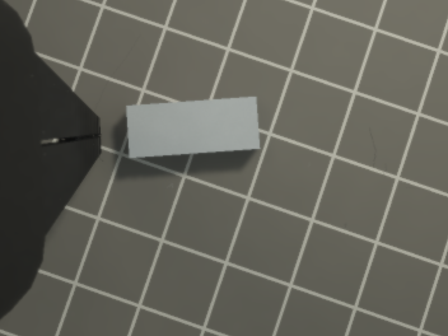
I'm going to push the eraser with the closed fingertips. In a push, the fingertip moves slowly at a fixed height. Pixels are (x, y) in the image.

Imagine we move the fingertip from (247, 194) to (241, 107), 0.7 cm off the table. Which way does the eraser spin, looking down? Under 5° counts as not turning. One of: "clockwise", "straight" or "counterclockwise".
counterclockwise
